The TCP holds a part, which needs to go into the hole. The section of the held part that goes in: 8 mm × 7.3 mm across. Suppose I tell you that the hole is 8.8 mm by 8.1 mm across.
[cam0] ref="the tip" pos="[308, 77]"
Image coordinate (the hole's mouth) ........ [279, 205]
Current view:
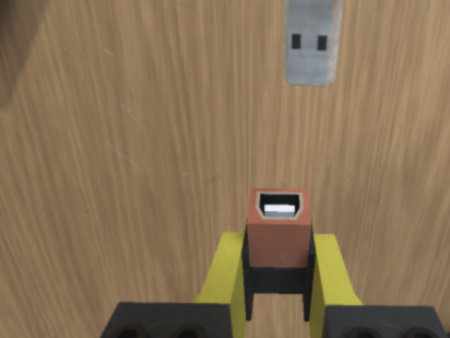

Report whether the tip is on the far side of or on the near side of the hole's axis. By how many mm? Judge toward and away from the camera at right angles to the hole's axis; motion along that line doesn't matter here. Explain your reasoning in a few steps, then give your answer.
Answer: Tip at [308, 77], hole at [279, 205]
Gap along the axis ≈ 26.8 mm
Pushed straight in, it lands at [299, 214]
Its miss has a component of 8.1 px to the near side
Scale that way ≈ 2.93 px/mm
Offset = 8.1 / 2.93 = 2.8 mm
=> Near side, 2.8 mm
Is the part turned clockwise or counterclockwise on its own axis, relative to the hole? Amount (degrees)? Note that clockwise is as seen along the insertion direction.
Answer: Clockwise, 8°
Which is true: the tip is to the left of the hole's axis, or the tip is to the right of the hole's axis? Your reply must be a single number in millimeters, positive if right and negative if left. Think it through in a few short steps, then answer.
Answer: Tip at [308, 77], hole at [279, 205]
Gap along the axis ≈ 26.8 mm
Pushed straight in, it lands at [299, 214]
Its miss has a component of 20.2 px right
Scale that way ≈ 4.68 px/mm
Offset = 20.2 / 4.68 = 4.3 mm
=> 4.3
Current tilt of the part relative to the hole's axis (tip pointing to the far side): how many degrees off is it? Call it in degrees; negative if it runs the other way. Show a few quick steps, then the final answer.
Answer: If it were straight, the part would be seen about 71° from end-on
It's seen about 71° from end-on
Its rear end leans 71 - 71 = 0°
=> 0
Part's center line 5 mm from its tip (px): [311, 40]
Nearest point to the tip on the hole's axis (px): [281, 70]
